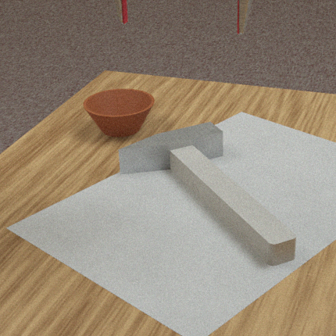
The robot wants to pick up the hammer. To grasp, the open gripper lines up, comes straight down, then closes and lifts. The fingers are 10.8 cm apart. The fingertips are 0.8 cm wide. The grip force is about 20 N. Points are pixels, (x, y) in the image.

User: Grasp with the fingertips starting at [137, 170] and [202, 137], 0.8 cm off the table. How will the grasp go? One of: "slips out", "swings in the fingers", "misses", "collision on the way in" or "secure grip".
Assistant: swings in the fingers
